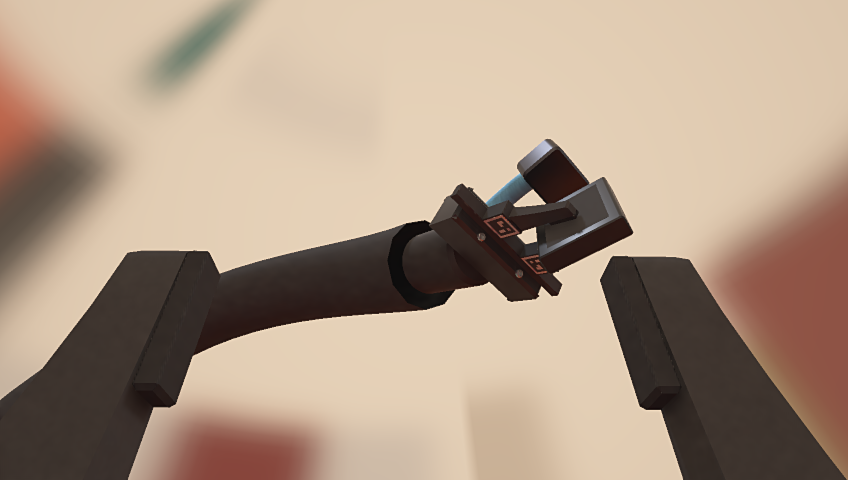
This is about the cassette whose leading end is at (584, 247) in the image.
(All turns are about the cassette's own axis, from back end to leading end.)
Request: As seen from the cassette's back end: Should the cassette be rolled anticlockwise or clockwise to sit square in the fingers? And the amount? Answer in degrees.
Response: clockwise, 7 degrees

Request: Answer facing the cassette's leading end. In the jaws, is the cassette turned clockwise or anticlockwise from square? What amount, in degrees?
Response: clockwise, 7 degrees
